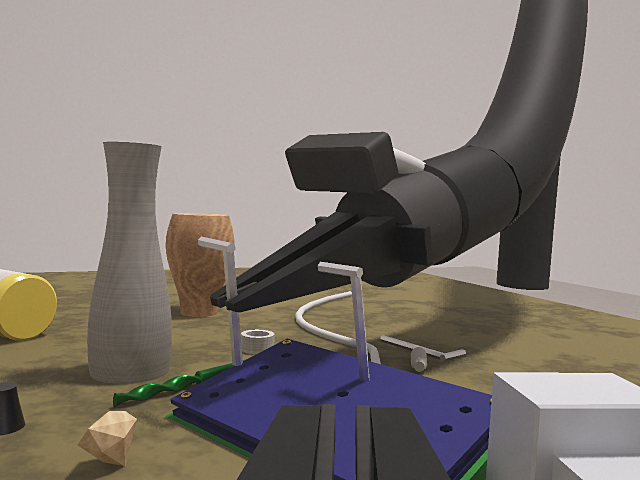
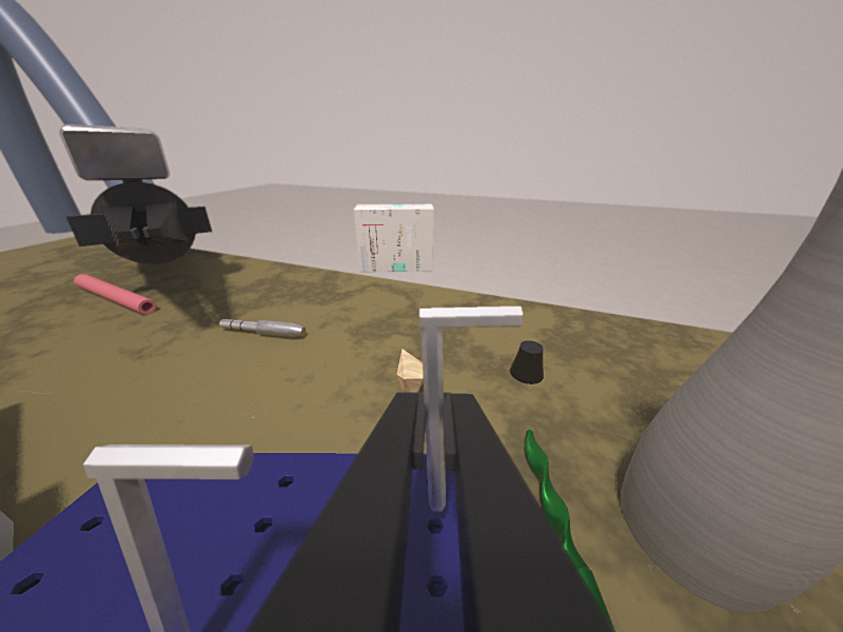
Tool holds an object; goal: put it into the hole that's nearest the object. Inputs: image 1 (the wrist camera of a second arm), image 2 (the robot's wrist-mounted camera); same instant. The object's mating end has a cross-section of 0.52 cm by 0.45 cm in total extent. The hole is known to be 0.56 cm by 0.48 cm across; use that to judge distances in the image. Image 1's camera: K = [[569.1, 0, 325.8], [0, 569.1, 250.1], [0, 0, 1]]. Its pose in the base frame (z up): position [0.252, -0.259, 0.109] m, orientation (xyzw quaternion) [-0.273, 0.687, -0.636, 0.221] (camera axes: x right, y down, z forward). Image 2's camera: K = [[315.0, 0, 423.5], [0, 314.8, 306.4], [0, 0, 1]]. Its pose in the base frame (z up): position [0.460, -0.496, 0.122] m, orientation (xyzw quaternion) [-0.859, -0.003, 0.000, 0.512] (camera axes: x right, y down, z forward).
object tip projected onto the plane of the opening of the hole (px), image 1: [240, 379]
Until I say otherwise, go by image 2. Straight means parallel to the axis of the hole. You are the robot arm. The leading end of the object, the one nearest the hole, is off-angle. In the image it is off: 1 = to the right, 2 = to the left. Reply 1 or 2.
1
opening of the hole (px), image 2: [434, 525]
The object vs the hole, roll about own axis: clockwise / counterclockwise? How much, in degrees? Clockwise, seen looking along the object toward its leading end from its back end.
2° clockwise
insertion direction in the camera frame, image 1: [0.10, 0.96, 0.25]
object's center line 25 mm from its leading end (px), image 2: [435, 437]
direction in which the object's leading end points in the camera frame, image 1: [0.04, 0.97, 0.25]
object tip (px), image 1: [237, 364]
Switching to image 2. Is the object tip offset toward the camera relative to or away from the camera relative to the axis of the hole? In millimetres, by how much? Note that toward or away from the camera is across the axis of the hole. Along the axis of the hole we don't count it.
0.5 mm toward
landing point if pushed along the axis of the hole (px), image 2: [436, 526]
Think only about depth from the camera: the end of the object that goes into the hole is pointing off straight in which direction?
Away from the camera
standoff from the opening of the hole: 8.5 mm
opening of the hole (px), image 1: [239, 380]
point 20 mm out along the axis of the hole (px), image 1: [234, 343]
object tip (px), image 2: [437, 505]
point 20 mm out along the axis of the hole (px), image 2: [435, 472]
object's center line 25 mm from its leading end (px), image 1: [233, 317]
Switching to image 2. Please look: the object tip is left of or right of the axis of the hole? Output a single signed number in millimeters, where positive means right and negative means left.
0.6
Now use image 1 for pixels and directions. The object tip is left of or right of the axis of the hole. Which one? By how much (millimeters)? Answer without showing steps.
0.1 mm right
